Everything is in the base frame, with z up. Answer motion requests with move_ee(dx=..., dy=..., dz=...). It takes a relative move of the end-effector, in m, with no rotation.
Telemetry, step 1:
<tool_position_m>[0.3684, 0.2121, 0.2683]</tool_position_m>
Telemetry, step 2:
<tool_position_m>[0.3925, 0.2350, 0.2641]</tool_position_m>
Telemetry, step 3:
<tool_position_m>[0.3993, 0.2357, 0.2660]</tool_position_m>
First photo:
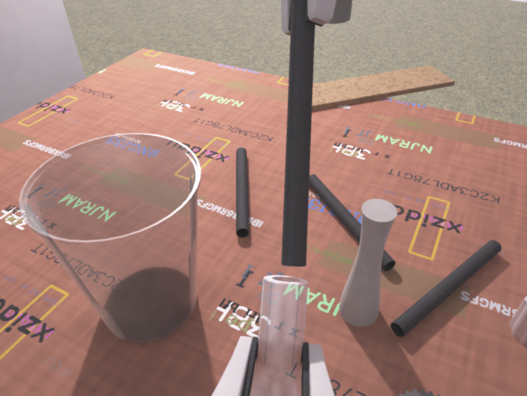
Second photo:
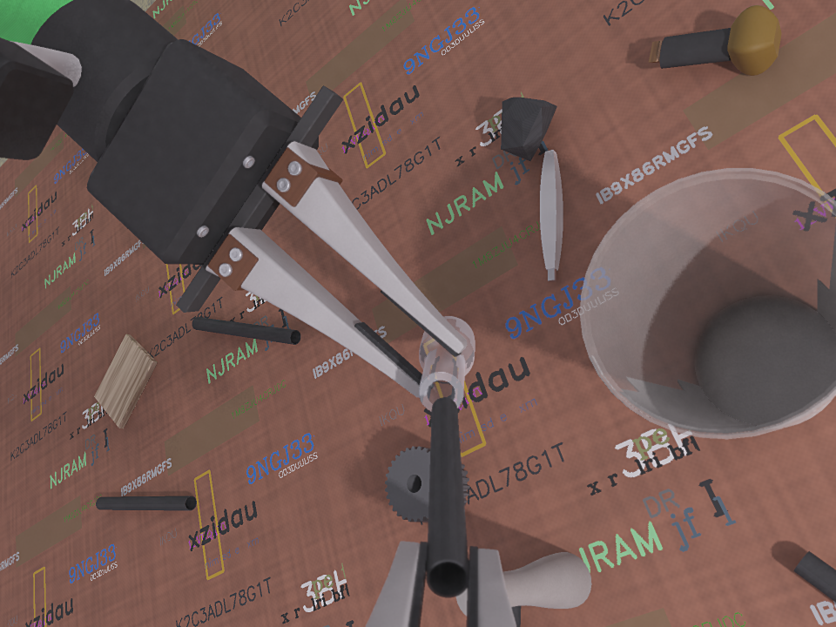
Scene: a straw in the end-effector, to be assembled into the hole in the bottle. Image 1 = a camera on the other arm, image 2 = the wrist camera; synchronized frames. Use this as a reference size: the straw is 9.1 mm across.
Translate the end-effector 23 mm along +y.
move_ee(dx=0.0000, dy=0.0230, dz=0.0000)
